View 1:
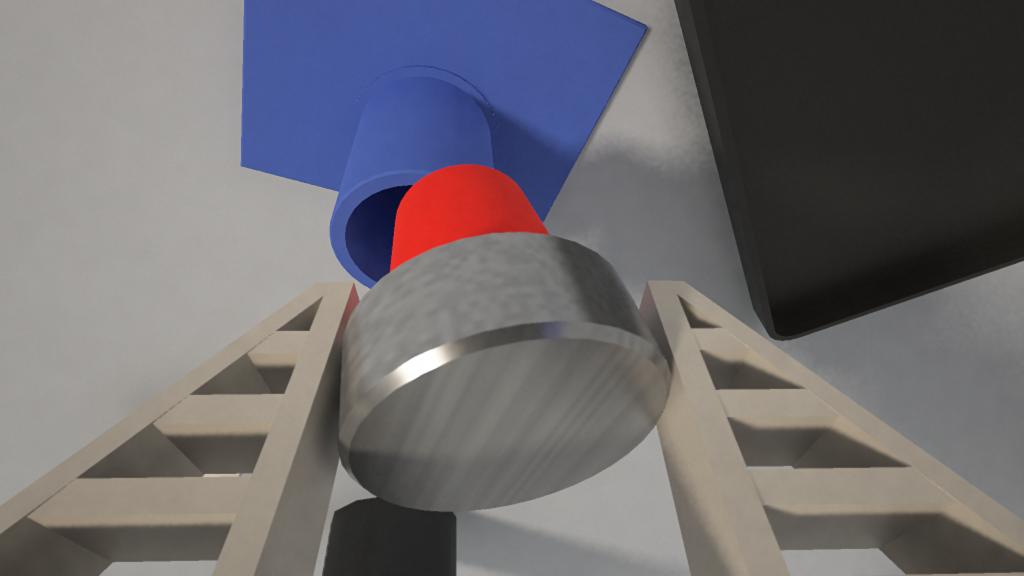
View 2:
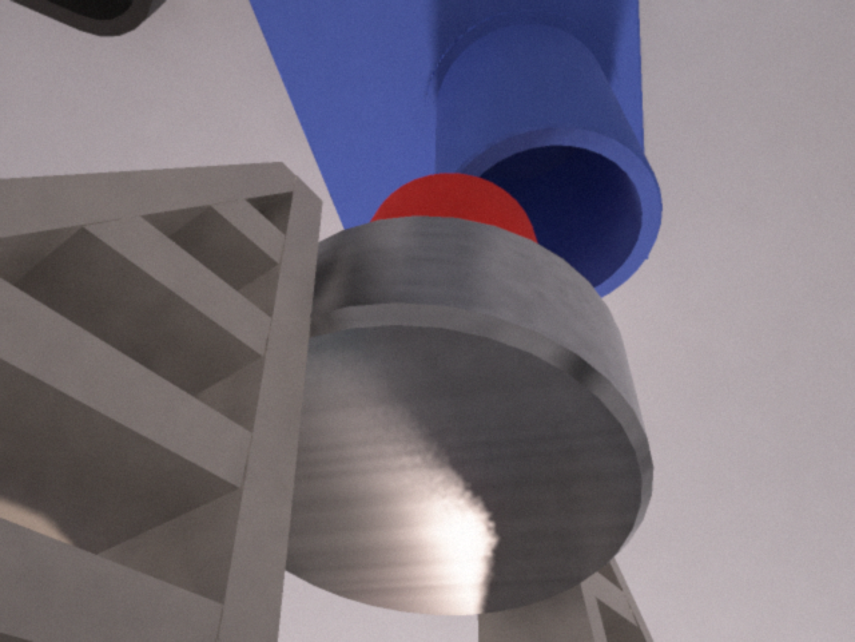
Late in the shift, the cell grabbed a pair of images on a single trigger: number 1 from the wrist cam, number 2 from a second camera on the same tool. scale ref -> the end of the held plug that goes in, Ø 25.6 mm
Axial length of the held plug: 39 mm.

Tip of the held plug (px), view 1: (464, 224)
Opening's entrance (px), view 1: (417, 244)
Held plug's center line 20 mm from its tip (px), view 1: (485, 313)
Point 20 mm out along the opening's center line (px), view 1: (410, 326)
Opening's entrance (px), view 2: (546, 232)
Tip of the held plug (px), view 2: (450, 252)
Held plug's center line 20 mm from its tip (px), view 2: (437, 350)
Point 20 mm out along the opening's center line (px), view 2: (567, 330)
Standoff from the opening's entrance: 7.3 mm
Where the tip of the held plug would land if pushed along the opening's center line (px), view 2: (450, 221)
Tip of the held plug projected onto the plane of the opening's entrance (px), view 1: (463, 198)
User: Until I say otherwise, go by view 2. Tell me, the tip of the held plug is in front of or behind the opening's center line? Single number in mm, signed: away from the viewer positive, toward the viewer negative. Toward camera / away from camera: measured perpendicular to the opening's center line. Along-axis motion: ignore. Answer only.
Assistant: -3.8
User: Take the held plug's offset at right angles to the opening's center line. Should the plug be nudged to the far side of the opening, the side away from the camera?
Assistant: Yes
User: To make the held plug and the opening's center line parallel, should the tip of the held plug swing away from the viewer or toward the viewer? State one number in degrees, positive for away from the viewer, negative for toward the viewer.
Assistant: -6.5
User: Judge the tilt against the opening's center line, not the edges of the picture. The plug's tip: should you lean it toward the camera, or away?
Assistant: toward
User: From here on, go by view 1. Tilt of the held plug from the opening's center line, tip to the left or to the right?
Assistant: Left
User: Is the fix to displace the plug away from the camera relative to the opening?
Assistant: Yes
